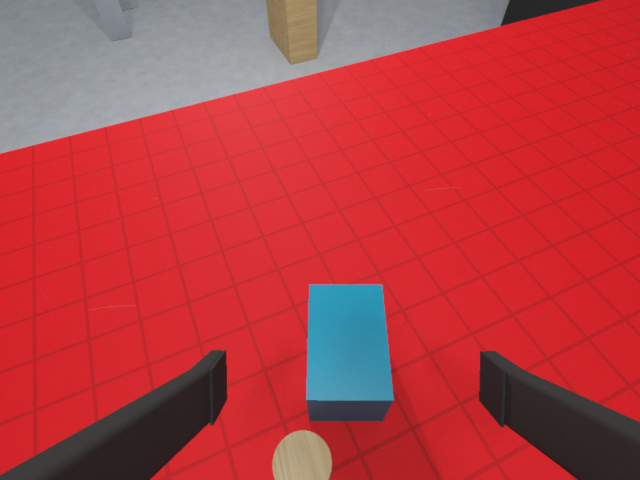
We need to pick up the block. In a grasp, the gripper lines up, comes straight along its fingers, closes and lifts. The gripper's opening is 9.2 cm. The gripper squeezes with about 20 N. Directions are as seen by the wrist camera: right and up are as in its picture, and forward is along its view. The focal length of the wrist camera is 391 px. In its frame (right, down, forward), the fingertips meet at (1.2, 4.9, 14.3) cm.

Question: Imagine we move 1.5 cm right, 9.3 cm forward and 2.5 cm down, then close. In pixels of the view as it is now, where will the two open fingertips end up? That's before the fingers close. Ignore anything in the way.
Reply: (288, 363) and (441, 364)

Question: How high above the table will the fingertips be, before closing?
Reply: 4.3 cm

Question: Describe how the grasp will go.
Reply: It's held firmly, and lifts cleanly.
